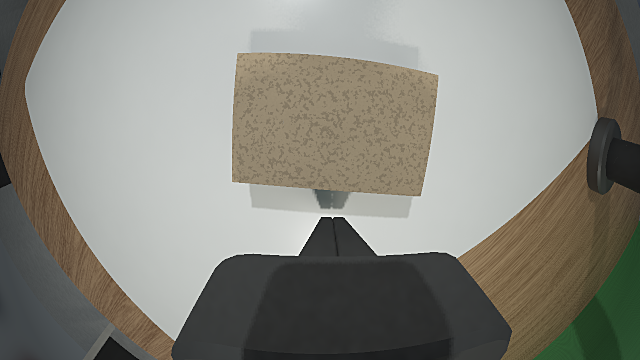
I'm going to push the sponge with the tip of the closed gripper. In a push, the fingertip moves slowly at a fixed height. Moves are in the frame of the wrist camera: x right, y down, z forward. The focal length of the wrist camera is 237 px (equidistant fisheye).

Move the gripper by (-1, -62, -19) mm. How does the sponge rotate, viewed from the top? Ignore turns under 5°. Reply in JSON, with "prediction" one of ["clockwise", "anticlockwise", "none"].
{"prediction": "none"}

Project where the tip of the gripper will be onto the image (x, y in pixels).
(331, 106)

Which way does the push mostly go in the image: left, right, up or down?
up

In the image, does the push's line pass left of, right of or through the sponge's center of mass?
Through it
